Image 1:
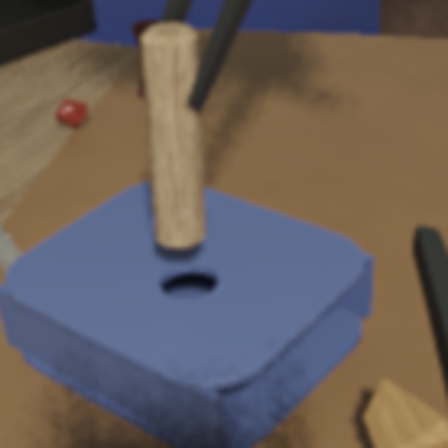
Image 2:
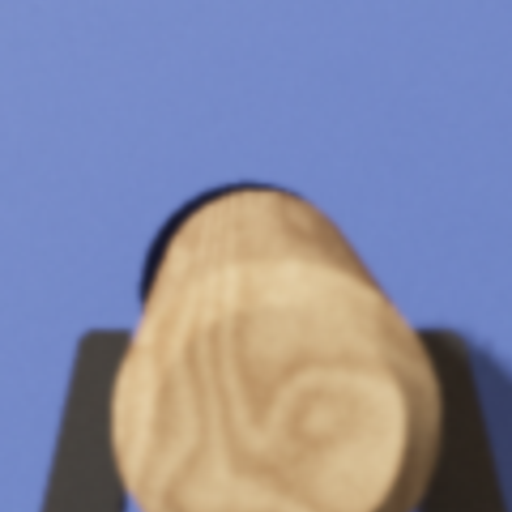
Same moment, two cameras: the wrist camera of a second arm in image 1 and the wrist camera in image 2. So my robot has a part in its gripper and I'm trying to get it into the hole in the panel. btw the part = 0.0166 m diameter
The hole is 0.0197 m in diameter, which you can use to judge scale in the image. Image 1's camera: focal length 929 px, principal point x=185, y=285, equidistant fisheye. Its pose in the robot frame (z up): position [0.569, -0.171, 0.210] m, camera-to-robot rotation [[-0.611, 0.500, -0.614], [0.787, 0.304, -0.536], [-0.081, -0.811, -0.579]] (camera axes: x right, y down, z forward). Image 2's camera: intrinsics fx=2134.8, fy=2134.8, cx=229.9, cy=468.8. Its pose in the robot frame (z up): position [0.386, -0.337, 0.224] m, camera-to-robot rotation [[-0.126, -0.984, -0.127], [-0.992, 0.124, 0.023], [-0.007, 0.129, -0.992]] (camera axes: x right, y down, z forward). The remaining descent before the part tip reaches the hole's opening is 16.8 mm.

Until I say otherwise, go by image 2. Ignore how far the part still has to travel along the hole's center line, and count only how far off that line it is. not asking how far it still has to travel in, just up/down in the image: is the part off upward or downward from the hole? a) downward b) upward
b

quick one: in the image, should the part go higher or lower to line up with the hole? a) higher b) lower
b

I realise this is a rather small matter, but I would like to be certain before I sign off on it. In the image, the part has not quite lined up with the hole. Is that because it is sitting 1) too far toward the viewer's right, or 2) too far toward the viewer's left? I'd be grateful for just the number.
1

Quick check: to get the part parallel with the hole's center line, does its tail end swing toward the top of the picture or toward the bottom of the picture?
up

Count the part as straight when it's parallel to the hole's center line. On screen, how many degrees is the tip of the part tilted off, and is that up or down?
3°, up
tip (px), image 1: x=180, y=239
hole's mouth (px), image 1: x=189, y=281
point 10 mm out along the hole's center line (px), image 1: x=186, y=256
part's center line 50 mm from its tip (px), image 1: x=172, y=95
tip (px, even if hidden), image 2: x=260, y=291
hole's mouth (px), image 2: x=248, y=291
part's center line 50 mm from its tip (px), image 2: x=271, y=373
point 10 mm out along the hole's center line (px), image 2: x=248, y=297
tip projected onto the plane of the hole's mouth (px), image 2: x=259, y=282
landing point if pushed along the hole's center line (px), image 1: x=185, y=281
